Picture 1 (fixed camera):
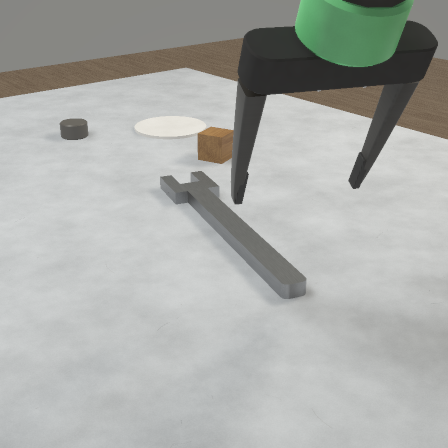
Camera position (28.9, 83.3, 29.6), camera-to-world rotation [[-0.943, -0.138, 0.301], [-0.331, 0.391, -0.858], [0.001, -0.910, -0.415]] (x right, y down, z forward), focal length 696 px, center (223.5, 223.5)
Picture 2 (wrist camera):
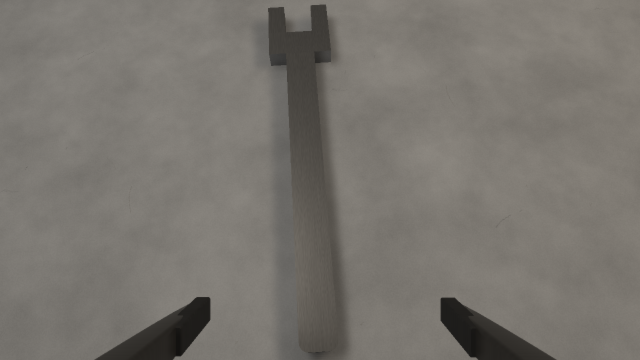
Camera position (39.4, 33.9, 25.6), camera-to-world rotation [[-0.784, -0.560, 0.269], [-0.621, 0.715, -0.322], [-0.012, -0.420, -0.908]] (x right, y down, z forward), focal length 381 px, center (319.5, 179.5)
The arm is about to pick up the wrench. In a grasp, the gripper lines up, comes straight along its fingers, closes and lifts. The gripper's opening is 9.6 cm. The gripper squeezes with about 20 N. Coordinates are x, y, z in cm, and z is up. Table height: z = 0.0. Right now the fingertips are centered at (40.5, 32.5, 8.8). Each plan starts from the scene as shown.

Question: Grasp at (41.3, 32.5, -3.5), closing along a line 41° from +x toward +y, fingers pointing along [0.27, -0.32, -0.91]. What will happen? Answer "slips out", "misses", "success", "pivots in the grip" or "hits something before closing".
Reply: hits something before closing

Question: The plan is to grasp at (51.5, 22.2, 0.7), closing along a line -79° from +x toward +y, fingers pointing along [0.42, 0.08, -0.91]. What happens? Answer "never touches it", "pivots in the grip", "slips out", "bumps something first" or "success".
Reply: slips out

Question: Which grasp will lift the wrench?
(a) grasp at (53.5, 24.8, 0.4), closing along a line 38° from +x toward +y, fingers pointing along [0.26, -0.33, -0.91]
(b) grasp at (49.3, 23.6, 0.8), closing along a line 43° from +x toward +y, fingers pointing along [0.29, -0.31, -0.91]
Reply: (b)
